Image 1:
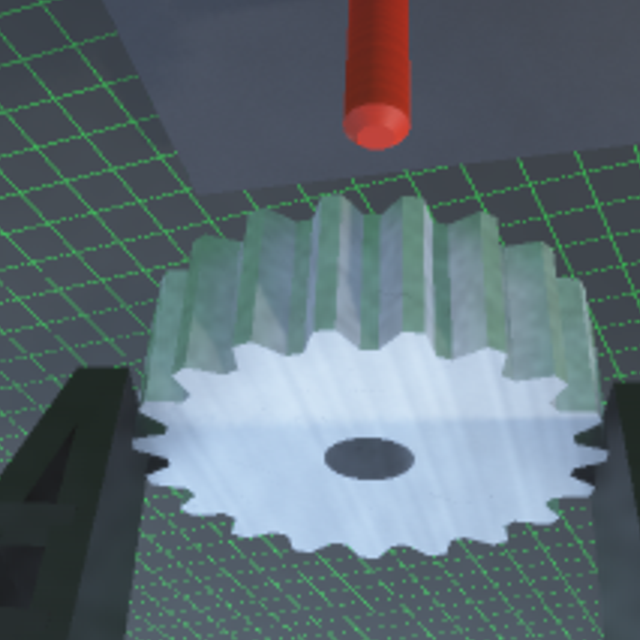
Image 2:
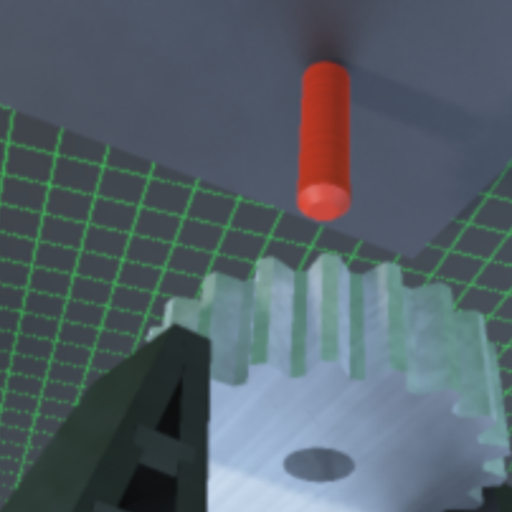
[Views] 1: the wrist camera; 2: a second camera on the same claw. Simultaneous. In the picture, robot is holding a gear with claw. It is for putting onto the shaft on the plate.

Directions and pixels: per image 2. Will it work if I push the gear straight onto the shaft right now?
Yes. It's lined up and straight, so slide it straight on.
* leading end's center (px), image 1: (371, 329)
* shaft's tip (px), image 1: (376, 137)
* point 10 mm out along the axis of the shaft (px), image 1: (374, 207)
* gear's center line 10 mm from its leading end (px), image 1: (369, 425)
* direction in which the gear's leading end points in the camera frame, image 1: [0.03, -0.68, 0.73]
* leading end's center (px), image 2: (320, 363)
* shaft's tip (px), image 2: (323, 211)
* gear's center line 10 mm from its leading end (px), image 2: (319, 438)
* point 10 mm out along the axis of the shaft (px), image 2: (322, 266)
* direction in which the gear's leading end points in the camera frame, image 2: [0.03, -0.68, 0.73]
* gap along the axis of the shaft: 25.0 mm
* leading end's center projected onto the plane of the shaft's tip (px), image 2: (323, 211)
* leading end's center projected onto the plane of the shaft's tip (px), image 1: (375, 137)
